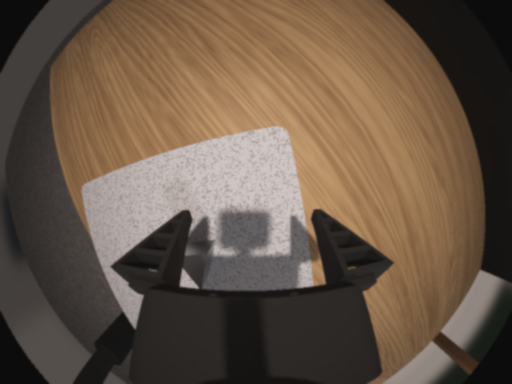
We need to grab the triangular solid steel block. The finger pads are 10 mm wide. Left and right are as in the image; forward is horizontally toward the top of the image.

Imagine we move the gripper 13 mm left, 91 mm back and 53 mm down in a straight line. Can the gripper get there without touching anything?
No.
